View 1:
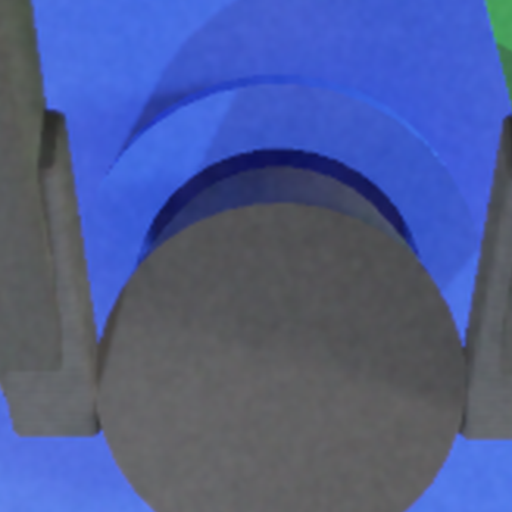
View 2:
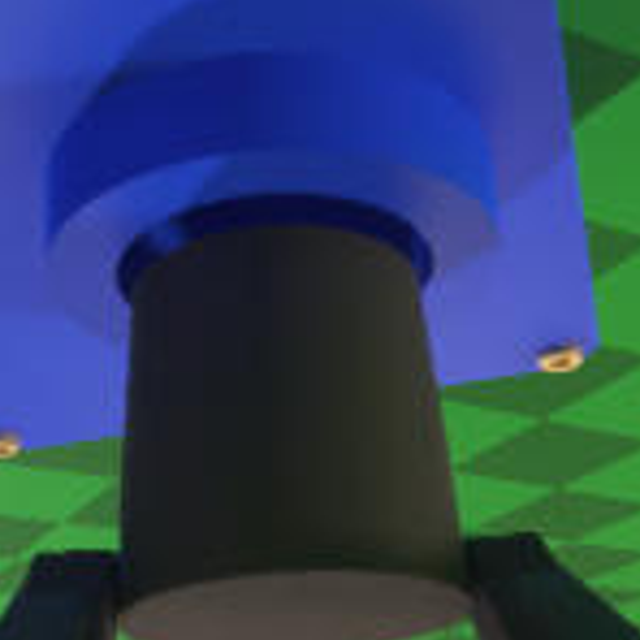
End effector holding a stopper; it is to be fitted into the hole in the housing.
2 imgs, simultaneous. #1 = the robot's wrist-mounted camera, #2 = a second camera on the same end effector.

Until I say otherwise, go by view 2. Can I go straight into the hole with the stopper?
Yes. It's lined up and straight, so slide it straight in.
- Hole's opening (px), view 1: (279, 293)
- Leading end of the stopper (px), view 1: (279, 298)
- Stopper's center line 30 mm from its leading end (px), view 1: (280, 375)
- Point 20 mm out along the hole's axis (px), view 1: (279, 339)
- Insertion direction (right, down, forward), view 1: [-0.01, -0.32, 0.95]
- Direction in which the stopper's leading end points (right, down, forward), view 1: [-0.01, -0.33, 0.94]
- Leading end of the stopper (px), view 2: (276, 297)
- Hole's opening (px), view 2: (275, 277)
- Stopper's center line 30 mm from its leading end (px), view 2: (292, 578)
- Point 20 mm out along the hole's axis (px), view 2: (285, 458)
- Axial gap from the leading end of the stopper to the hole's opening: 2.3 mm
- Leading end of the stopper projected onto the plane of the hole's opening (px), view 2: (275, 277)
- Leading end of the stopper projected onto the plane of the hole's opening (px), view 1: (279, 294)
